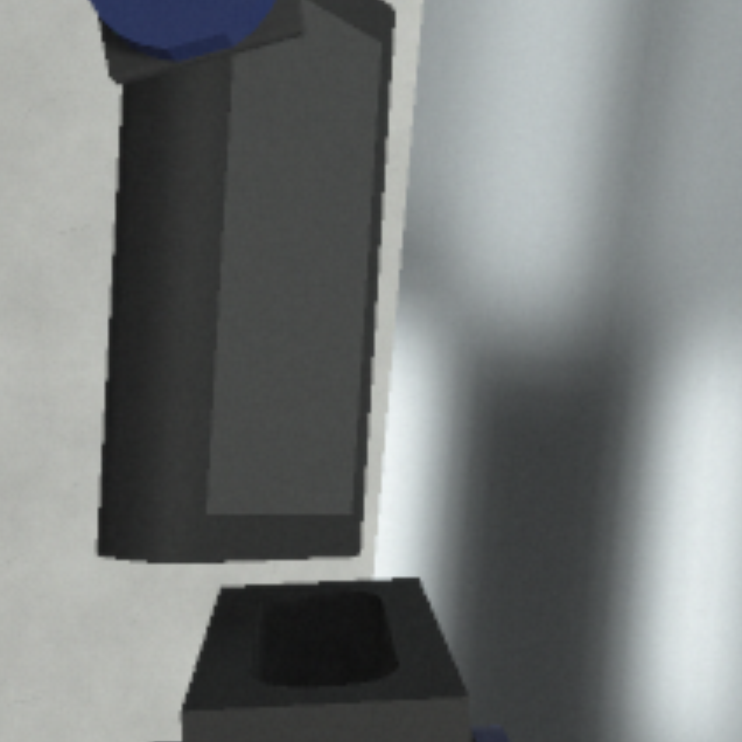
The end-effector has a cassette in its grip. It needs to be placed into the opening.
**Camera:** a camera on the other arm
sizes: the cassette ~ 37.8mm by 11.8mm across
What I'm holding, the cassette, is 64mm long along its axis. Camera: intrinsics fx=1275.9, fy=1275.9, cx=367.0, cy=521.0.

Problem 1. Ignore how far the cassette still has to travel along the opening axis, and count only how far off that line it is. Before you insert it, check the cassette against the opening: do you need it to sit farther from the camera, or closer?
Closer
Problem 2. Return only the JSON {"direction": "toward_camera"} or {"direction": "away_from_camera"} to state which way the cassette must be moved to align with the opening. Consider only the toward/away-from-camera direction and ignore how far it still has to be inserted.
{"direction": "toward_camera"}
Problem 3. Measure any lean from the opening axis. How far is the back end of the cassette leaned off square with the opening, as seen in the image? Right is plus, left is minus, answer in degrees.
6°
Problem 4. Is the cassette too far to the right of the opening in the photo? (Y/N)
N
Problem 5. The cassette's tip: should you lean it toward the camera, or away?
away
